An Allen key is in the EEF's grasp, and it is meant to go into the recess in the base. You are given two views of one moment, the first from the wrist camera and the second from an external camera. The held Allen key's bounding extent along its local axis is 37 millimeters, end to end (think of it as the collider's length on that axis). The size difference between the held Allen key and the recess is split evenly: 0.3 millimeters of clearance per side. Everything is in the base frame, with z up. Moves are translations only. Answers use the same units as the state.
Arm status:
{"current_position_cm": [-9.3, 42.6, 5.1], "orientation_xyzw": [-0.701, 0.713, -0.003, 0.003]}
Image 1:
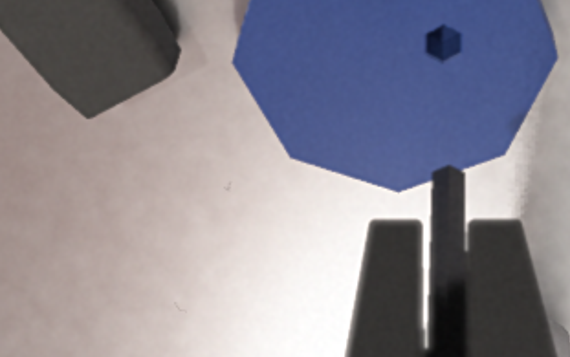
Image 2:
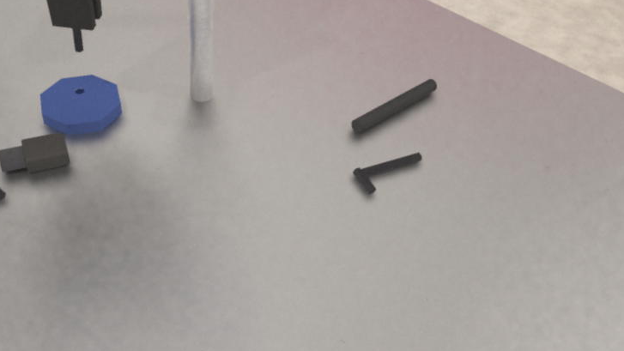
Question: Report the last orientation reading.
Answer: [-0.701, 0.713, -0.003, 0.003]
